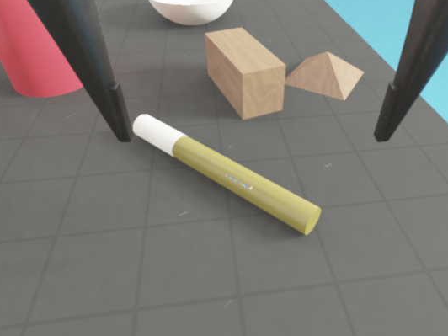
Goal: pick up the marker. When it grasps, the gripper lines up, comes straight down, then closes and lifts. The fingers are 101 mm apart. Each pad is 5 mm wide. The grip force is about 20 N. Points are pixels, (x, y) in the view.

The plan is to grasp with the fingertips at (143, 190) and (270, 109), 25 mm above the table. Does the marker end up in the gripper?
No.
